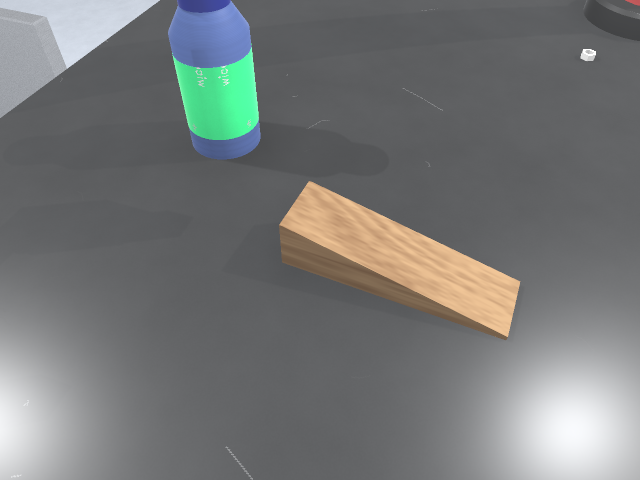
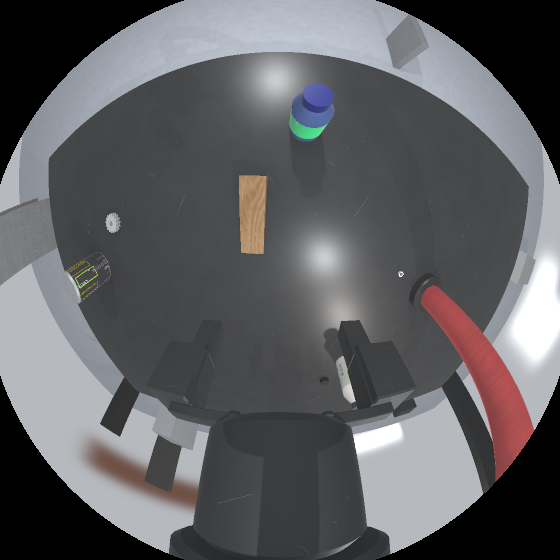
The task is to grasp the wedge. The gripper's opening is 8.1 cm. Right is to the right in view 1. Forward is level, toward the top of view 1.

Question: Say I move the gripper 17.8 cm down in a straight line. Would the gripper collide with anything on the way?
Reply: Yes.
